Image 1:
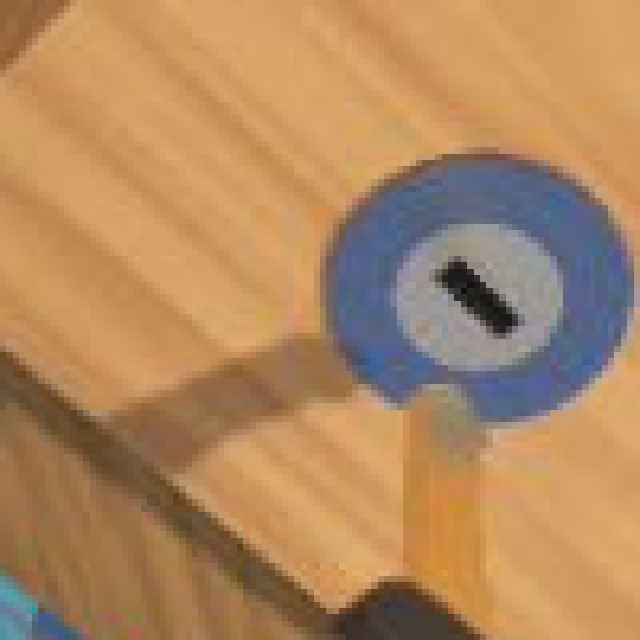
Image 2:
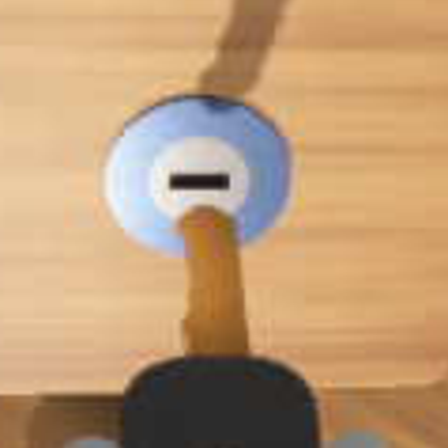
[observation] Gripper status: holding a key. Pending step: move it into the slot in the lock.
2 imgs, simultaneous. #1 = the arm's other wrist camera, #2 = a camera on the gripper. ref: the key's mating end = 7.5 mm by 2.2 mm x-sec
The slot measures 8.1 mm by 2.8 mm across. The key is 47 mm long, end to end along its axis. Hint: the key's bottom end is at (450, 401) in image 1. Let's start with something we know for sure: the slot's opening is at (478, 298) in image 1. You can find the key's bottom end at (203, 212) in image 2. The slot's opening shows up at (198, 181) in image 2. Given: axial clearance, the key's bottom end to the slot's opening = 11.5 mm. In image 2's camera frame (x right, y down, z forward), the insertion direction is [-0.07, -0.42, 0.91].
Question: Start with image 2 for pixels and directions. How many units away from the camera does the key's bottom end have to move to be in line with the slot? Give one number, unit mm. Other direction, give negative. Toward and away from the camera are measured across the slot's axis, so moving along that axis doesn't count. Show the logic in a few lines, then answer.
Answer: Image 2: leading end at (203, 212), slot at (198, 181)
Image 1: leading end at (450, 401), slot at (478, 298)
Let g be the gap along the axis, d the offset away from image 2's camera, and s the offset to the right in image 2
s ≈ 0.4 mm
In image 2 it looks 3.8 mm out along the axis: 0.55 g + 0.83 d = 3.8
In image 1 it looks 7.6 mm out along the axis: 0.53 g - 0.61 d - 0.59 s = 7.6
Solving: g = 11.4 mm, d = -3.0 mm
Final answer: 3.0
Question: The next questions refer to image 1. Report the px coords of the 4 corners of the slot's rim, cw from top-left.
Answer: (431, 276), (457, 255), (525, 320), (499, 340)
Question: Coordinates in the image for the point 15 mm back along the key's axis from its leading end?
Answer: (450, 520)
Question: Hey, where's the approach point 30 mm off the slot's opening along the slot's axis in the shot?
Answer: (483, 528)
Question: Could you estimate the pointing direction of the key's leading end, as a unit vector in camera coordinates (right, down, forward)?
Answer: [0.00, -0.67, 0.74]
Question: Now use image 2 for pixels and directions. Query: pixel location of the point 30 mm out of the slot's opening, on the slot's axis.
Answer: (209, 331)
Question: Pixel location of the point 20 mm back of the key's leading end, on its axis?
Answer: (211, 318)
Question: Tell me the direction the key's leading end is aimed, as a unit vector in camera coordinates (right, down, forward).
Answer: [-0.07, -0.42, 0.91]
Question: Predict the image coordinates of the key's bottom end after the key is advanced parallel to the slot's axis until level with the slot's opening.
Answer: (200, 161)
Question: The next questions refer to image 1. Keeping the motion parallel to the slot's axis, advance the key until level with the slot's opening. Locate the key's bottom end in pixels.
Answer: (449, 319)
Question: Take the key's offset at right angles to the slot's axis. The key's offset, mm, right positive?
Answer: -2.3 mm
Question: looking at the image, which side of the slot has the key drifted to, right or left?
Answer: left
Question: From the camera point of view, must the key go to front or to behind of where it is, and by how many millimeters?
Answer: To front, 1.9 mm
